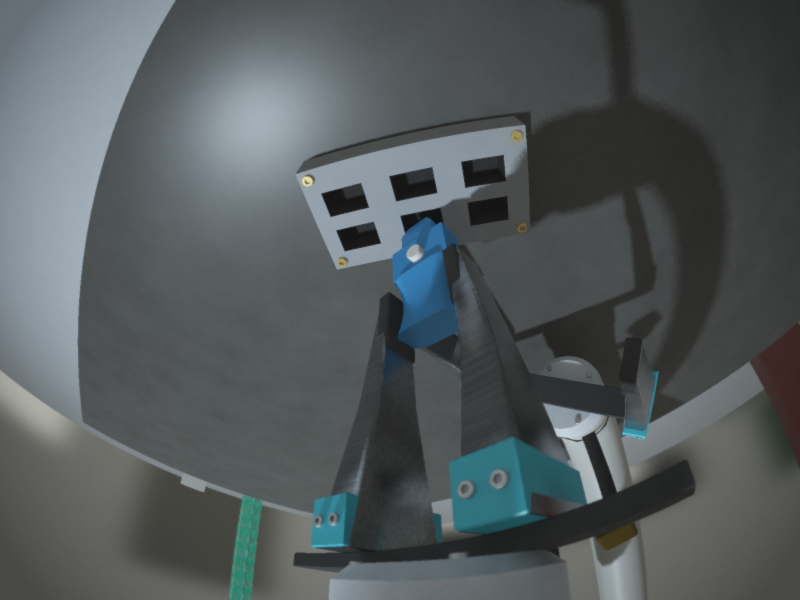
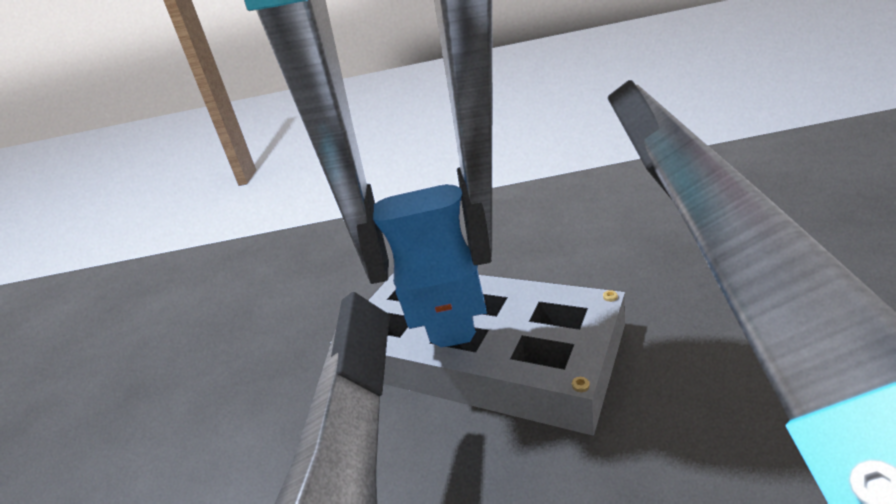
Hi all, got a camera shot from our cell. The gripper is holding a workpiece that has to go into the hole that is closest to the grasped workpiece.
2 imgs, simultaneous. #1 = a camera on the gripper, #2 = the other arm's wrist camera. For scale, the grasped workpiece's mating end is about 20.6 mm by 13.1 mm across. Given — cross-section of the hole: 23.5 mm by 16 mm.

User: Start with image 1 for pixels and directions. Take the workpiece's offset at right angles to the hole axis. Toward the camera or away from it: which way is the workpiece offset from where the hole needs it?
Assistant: Away
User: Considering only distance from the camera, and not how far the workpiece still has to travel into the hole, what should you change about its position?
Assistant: Move it closer to the camera
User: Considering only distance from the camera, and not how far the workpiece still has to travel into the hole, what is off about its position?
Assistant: It is too far from the camera
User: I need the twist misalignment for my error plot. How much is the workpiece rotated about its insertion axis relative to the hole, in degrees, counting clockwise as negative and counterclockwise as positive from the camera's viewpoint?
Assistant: 28°
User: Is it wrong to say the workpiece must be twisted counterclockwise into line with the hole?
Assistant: Yes
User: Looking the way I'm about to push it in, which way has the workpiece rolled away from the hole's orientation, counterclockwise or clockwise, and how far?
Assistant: Counterclockwise, 28°.
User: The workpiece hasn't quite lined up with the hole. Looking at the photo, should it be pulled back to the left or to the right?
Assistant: It should be pulled back to the right.
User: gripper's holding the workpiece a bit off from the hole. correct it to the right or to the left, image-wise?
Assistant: to the right
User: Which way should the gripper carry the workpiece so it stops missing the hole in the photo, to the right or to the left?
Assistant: It should carry it to the right.
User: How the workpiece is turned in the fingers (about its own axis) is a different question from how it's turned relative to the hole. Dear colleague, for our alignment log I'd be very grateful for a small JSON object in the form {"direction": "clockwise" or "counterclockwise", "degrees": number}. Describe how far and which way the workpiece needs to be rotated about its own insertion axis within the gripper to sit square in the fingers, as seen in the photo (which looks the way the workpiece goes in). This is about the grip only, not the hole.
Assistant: {"direction": "counterclockwise", "degrees": 2}
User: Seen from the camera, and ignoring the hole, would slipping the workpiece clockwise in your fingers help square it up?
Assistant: No
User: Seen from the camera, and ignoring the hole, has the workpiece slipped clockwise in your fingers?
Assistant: Yes
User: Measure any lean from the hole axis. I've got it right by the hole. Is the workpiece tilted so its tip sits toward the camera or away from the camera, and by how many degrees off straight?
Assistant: Tip toward the camera, 5°
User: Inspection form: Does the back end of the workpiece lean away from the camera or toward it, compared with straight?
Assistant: The back end leans 5° away from the camera.
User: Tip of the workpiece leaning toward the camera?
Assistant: Yes
